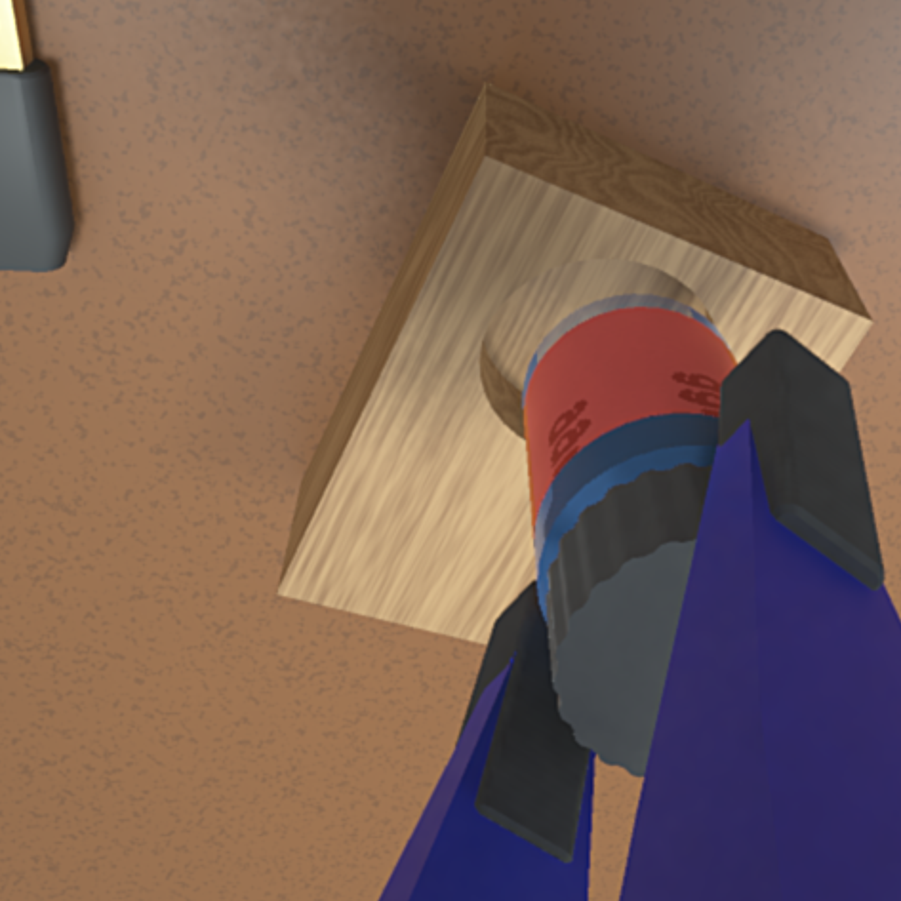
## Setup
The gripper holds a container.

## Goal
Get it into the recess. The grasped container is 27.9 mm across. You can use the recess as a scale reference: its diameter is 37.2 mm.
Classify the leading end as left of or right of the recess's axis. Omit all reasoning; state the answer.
right

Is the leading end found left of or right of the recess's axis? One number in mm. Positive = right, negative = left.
+3

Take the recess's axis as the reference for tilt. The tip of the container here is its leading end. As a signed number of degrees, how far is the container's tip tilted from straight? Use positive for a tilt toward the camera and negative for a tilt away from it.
-9°

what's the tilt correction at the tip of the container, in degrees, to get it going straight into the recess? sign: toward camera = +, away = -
+9°

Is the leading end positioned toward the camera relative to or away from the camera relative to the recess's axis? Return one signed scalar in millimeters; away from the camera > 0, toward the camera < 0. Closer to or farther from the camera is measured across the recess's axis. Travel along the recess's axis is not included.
-13

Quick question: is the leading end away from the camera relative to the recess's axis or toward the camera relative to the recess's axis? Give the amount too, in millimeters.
toward, 13 mm

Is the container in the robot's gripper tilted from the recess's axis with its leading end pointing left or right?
left
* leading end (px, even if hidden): (630, 388)
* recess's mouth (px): (601, 364)
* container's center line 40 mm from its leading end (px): (678, 559)
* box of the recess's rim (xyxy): [479, 258, 718, 459]
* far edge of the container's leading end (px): (643, 466)
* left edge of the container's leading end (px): (539, 404)
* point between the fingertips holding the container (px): (663, 510)
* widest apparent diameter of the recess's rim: 240 px
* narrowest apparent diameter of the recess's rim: 198 px
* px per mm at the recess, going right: 6.5
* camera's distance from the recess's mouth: 17.8 cm

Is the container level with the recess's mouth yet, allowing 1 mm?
no
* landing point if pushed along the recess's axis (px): (613, 290)
